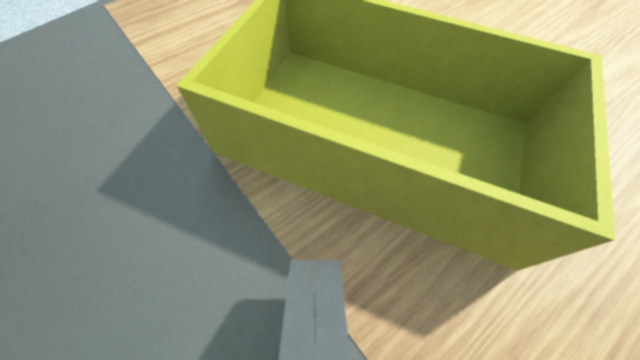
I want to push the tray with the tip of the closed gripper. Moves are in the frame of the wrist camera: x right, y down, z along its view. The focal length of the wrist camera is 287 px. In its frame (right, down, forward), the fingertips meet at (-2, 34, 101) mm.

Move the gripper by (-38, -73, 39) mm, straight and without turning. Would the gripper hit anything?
Yes

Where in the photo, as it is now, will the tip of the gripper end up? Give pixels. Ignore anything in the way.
(238, 99)

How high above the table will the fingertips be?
12 mm
